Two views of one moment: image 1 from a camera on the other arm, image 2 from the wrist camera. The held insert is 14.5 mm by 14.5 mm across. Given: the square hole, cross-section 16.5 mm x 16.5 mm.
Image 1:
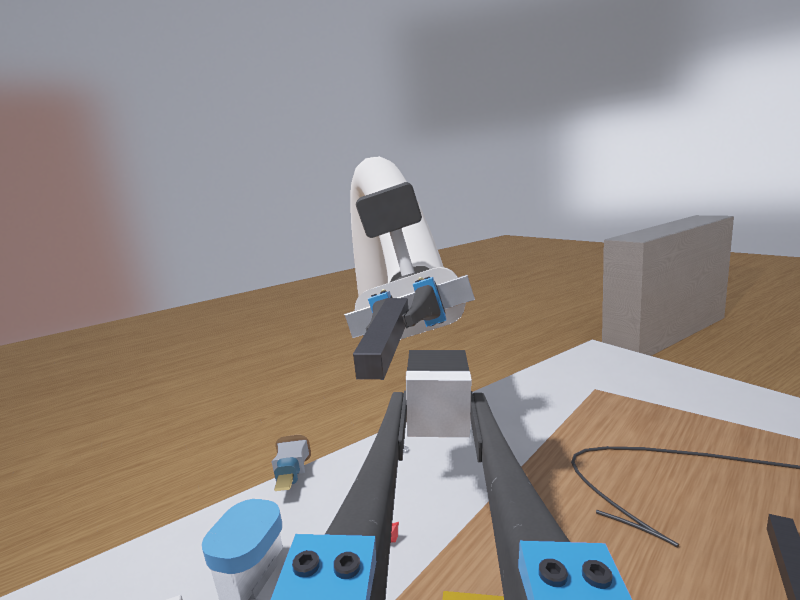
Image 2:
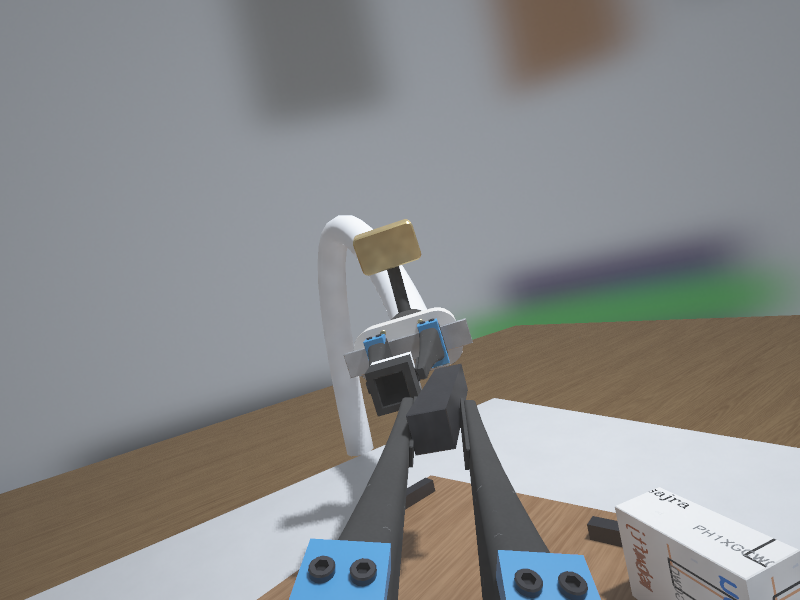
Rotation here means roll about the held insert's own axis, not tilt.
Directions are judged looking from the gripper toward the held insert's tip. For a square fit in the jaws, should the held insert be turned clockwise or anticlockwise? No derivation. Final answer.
clockwise
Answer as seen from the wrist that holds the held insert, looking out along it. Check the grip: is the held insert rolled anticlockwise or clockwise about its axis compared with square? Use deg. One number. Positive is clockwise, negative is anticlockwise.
-15
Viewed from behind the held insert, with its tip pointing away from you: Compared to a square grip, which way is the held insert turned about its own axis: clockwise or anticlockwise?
anticlockwise
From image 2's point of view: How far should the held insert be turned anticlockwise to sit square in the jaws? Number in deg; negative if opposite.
-15
